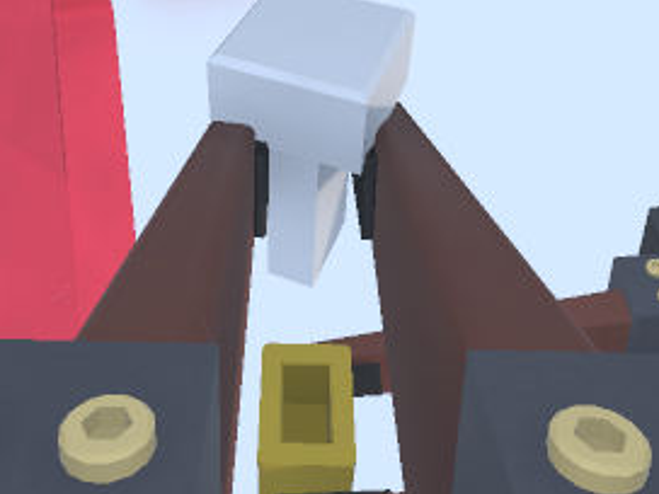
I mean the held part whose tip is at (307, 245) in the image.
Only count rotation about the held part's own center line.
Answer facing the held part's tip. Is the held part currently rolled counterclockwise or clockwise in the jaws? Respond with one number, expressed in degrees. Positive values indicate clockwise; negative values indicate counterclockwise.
-22
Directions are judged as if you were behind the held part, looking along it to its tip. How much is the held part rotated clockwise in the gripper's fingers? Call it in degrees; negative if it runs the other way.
22
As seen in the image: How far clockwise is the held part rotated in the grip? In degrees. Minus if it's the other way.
22
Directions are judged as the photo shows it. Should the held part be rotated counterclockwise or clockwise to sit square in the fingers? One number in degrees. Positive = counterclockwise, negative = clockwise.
22
